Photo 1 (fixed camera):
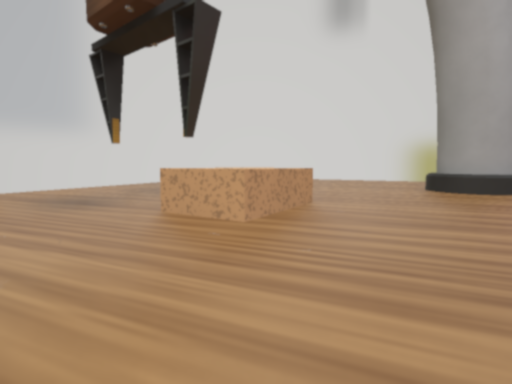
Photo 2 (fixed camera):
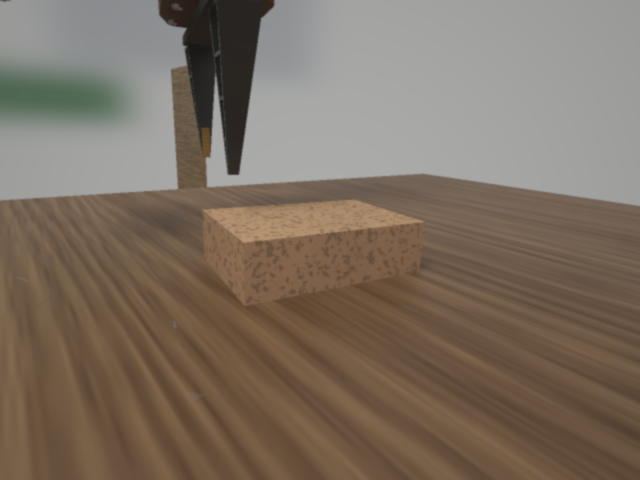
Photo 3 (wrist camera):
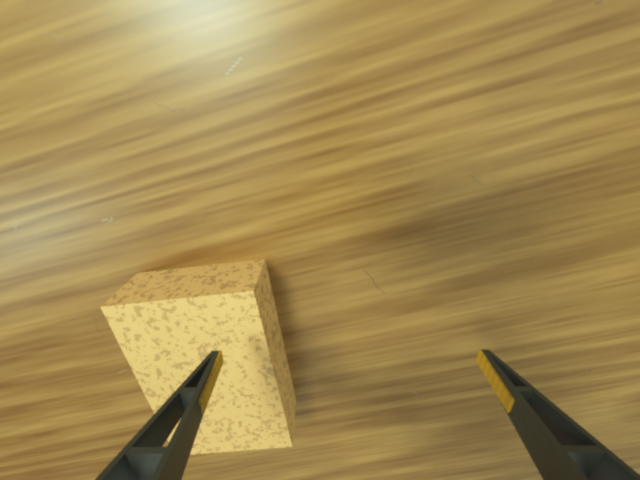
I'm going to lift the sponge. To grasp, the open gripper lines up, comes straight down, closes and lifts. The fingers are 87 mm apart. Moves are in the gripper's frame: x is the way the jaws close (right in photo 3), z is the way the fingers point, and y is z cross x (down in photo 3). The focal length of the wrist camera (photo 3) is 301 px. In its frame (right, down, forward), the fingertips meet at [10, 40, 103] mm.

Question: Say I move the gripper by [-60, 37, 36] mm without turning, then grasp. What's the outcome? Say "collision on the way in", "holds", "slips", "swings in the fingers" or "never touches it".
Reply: holds

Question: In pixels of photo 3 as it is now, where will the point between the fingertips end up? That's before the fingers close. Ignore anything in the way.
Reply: [219, 357]

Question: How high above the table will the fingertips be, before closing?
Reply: 9 mm

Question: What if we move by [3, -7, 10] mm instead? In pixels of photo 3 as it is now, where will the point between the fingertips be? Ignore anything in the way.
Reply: [357, 319]

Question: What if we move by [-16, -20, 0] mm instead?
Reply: [302, 307]

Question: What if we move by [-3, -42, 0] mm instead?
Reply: [345, 244]
